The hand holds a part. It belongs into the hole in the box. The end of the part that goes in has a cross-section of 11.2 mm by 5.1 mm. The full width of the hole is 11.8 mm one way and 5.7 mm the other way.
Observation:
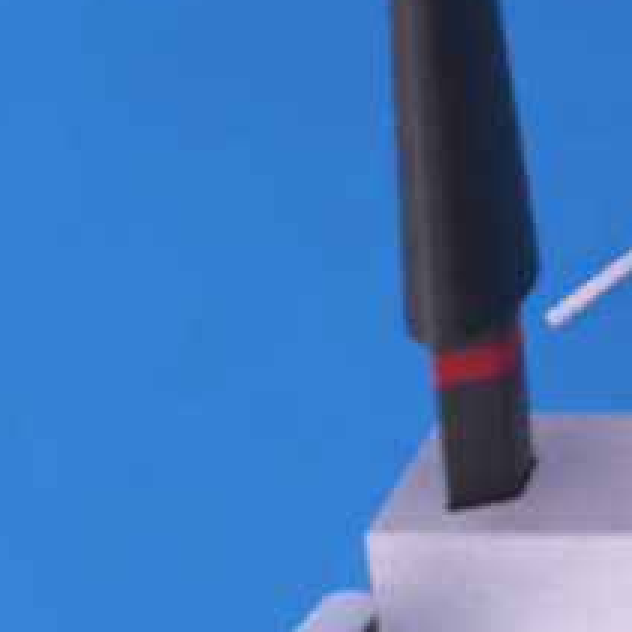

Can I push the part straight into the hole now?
Yes. It's lined up and straight, so slide it straight in.
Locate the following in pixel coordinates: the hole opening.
(496, 477)
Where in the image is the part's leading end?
(495, 473)
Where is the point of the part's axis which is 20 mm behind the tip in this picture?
(470, 241)
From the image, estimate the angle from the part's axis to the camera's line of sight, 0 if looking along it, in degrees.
63 degrees
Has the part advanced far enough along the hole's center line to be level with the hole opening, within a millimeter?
yes
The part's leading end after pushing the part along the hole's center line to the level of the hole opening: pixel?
(495, 478)
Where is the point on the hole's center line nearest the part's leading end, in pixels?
(495, 472)
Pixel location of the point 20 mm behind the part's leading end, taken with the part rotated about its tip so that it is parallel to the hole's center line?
(470, 240)
